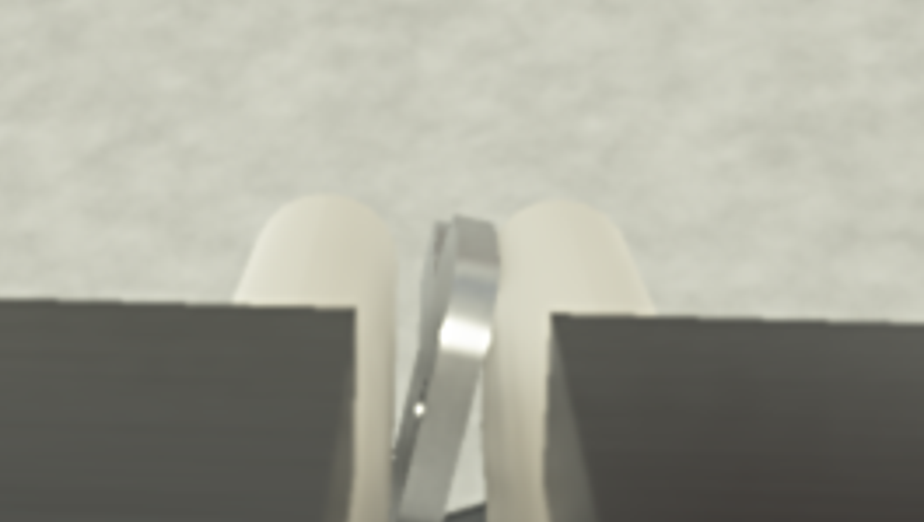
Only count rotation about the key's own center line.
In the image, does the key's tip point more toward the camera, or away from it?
Away

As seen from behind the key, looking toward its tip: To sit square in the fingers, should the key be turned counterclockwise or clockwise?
Counterclockwise
